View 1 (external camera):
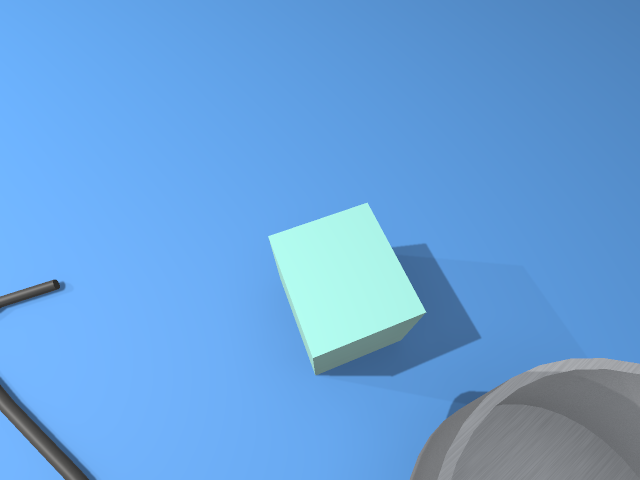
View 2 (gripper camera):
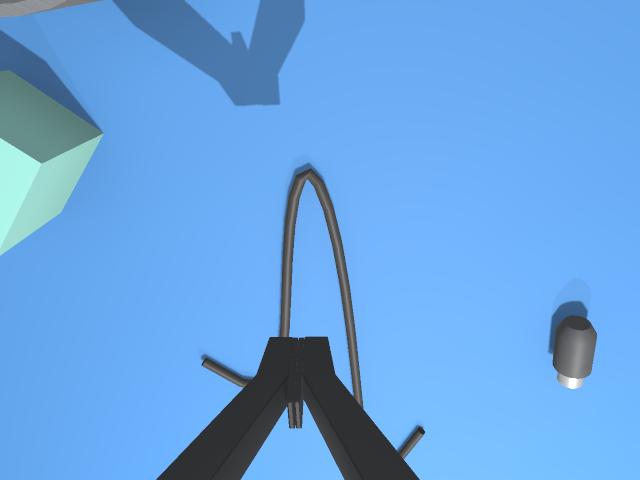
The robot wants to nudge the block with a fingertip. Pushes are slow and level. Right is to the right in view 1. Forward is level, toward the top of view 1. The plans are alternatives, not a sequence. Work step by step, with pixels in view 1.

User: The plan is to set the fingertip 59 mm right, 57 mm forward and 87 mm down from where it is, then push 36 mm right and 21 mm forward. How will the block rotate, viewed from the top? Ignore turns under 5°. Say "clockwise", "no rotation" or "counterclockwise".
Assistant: Center of mass: [340, 292]
Path: [241, 387] to [322, 339]
Looking along the push, its line passes 13 mm right of the center of mass.
Pushing on the right turns it counterclockwise.
Answer: counterclockwise

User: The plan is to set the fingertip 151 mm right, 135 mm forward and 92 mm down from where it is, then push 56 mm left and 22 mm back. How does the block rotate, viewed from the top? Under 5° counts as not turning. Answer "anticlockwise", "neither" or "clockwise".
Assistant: Center of mass: [340, 292]
Path: [425, 238] to [323, 275]
Looking along the push, its line passes 16 mm right of the center of mass.
Pushing on the right turns it counterclockwise.
Answer: anticlockwise
